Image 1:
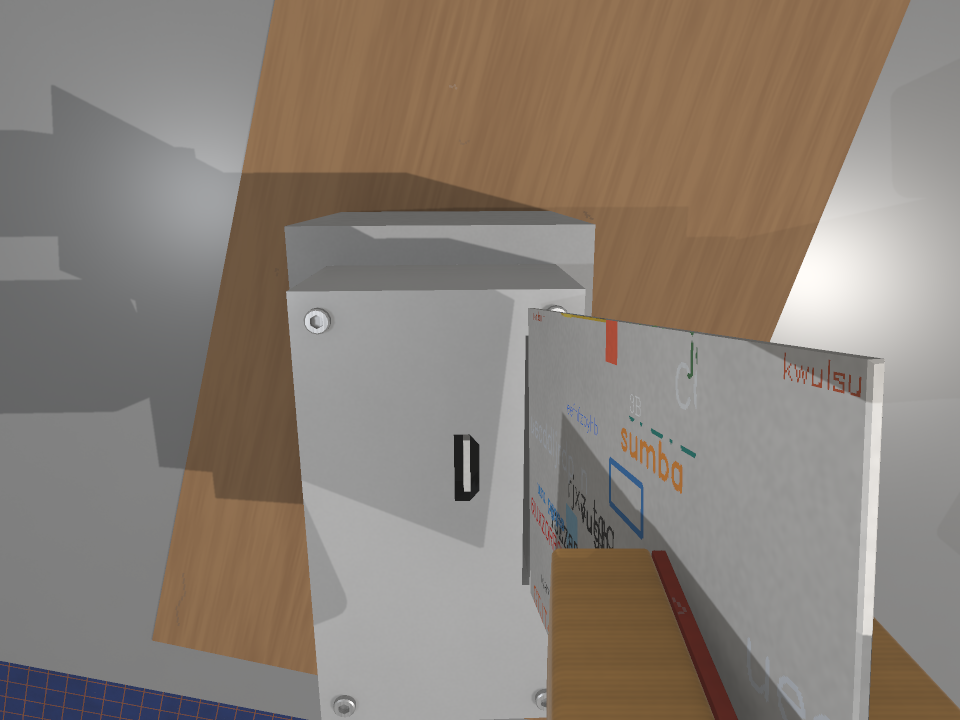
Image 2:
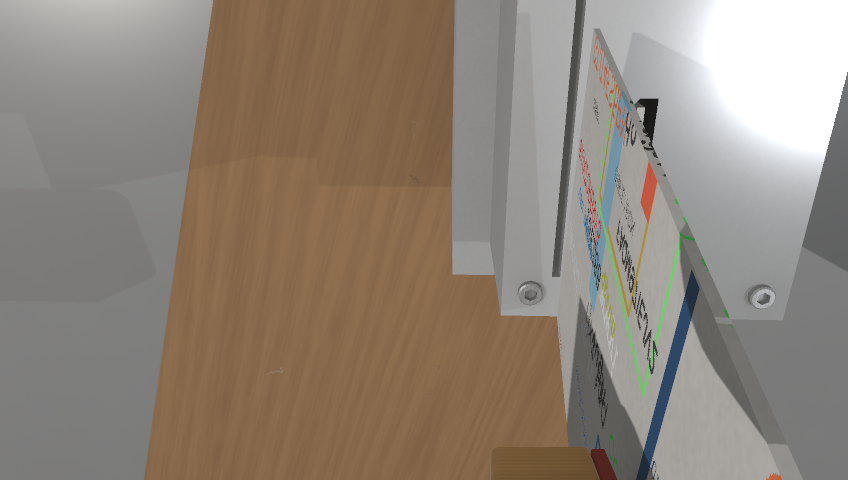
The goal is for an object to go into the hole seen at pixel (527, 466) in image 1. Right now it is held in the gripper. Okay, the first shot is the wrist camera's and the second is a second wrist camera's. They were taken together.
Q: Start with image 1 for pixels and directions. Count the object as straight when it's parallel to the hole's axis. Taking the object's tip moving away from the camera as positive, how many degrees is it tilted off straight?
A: 8°
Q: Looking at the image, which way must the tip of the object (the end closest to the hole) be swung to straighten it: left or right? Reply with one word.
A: right
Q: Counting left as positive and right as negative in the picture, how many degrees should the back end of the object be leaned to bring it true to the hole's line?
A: 7°
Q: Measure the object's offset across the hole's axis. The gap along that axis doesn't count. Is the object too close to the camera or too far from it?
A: Too close
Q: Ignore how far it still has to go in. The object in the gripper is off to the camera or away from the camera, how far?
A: To the camera, 6.7 mm.
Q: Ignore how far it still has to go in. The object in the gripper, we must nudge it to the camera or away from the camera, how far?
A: Away from the camera, 6.7 mm.
